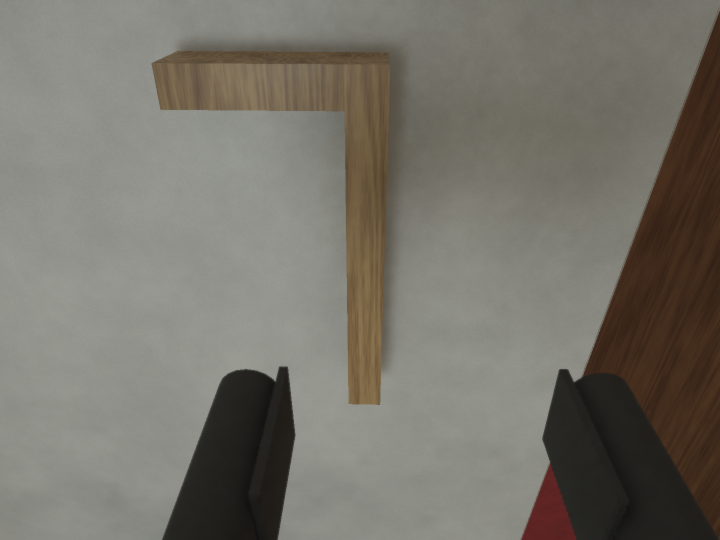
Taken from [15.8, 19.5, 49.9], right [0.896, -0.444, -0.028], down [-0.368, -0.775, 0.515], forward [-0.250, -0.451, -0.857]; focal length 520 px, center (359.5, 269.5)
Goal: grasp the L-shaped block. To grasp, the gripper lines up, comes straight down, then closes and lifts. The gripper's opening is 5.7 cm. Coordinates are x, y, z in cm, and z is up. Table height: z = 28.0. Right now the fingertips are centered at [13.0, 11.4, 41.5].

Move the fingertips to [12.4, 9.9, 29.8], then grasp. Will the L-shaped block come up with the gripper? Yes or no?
Yes

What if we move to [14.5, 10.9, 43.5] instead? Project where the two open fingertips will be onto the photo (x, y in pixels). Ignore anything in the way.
[359, 470] and [666, 475]

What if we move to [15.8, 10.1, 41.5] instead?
[431, 401] and [693, 404]

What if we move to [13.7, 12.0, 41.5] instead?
[306, 373] and [574, 376]

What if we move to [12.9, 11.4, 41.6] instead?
[287, 406] and [546, 409]
